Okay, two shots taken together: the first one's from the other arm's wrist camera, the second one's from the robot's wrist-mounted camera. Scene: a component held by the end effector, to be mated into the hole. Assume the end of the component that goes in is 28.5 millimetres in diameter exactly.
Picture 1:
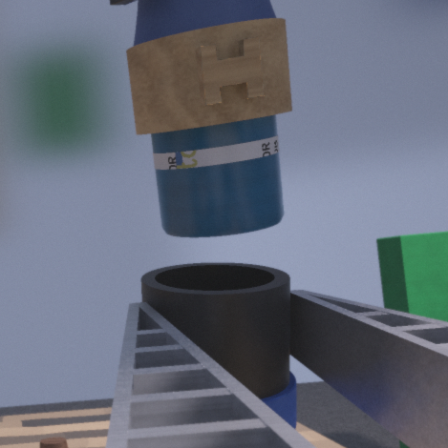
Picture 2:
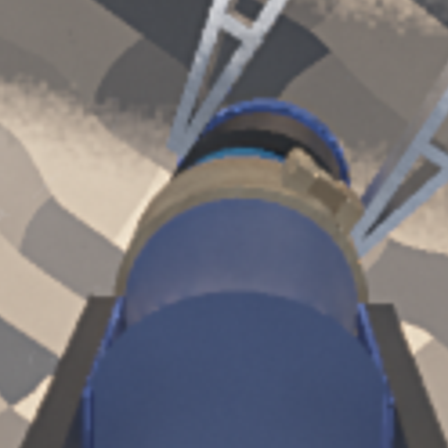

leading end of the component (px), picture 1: (221, 225)
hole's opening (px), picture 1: (213, 276)
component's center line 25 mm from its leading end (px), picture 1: (211, 123)
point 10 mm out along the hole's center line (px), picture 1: (212, 237)
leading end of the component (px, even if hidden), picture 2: (243, 223)
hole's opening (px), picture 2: (252, 219)
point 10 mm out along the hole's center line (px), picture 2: (248, 231)
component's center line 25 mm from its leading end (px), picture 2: (242, 265)
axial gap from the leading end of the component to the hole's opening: 13.1 mm
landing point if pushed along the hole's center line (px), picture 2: (248, 208)
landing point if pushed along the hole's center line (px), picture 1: (222, 277)

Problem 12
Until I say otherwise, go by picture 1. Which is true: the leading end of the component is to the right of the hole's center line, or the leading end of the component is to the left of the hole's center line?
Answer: right

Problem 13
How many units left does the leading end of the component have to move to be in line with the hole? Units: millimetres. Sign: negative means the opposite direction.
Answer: 2.2

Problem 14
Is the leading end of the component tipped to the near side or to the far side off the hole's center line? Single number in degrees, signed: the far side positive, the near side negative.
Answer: 2

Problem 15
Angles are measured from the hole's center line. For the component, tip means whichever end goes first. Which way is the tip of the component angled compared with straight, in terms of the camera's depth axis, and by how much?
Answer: Away from the camera, 2°

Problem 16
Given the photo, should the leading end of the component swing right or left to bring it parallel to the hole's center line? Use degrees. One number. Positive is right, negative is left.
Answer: -4

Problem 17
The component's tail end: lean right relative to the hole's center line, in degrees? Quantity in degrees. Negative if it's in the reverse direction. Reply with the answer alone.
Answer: -4

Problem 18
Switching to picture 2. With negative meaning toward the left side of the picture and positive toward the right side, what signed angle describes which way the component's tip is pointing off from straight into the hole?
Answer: -4°
